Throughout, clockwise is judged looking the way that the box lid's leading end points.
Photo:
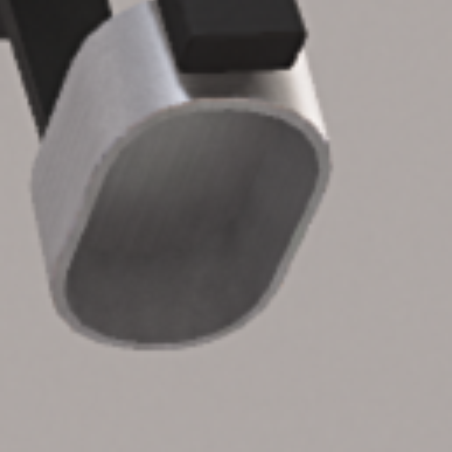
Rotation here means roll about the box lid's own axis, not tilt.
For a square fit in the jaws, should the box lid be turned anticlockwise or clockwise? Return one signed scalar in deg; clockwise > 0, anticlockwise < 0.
5
